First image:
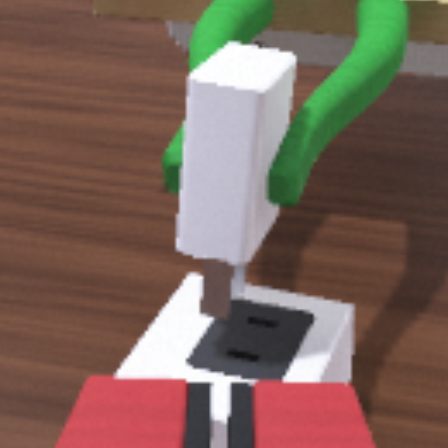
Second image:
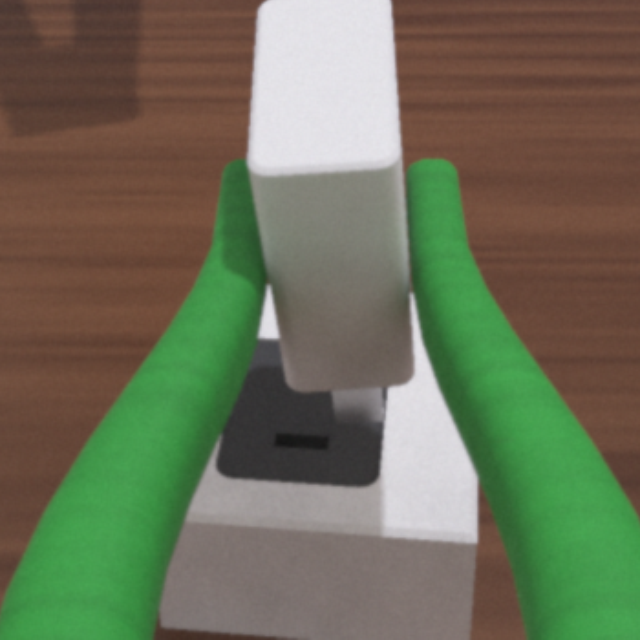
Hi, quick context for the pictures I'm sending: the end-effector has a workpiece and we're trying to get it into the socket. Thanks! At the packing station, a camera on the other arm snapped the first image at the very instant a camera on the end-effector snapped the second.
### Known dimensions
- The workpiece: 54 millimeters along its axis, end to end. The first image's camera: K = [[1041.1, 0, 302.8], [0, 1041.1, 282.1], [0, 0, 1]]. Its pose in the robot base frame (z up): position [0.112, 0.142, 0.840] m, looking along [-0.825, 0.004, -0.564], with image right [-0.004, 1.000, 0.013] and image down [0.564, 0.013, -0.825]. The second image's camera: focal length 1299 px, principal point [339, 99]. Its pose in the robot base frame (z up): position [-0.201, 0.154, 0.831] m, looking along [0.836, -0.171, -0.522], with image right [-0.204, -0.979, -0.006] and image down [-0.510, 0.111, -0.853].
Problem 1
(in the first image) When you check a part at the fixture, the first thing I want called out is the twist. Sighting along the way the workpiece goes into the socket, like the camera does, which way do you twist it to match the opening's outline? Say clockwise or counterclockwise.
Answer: clockwise

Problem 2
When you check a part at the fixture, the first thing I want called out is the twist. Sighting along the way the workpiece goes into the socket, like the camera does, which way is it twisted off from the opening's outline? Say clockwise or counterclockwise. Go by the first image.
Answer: counterclockwise

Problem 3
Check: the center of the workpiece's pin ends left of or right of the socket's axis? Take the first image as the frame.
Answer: Left

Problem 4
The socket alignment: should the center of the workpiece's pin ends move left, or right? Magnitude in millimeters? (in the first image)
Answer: Right, 6.5 mm

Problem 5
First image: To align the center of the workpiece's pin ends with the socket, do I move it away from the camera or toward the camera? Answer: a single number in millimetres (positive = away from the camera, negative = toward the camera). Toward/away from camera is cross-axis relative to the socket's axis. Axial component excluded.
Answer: -3.7

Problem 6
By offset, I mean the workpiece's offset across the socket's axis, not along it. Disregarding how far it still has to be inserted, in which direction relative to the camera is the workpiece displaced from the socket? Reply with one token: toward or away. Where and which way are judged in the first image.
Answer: away

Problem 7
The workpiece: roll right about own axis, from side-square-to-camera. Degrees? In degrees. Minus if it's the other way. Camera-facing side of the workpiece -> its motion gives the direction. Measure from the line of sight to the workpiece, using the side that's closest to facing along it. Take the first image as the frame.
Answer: -12.8

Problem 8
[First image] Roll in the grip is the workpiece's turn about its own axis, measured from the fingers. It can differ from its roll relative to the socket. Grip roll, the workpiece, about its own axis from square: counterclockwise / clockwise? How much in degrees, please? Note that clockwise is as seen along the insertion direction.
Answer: Counterclockwise, 0.4°

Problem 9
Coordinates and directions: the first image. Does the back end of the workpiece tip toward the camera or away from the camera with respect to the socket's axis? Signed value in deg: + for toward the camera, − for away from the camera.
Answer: -7.5

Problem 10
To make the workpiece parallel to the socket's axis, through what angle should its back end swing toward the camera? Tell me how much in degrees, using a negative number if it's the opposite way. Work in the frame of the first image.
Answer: 7.5

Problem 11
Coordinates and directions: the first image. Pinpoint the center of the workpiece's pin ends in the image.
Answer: [222, 304]

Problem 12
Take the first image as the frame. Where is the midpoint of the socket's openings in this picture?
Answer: [252, 338]

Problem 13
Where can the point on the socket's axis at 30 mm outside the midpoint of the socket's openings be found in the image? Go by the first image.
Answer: [250, 222]

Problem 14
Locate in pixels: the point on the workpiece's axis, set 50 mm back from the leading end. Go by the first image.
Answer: [243, 83]

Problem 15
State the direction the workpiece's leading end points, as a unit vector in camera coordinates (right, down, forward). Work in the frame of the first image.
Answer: [-0.12, 0.89, 0.44]

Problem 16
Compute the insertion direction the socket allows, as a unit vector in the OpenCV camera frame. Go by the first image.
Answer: [-0.01, 0.83, 0.56]

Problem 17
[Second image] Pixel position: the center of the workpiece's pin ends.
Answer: [359, 380]

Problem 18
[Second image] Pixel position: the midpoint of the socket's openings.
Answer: [307, 407]

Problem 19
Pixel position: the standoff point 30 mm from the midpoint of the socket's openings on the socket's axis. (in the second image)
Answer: [302, 235]

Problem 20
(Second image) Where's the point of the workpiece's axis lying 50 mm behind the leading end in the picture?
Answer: [326, 100]

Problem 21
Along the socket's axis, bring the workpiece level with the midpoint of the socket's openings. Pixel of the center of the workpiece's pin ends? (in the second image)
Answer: [359, 416]

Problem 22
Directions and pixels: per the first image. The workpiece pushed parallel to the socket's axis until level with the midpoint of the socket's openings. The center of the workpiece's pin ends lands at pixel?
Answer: [223, 329]
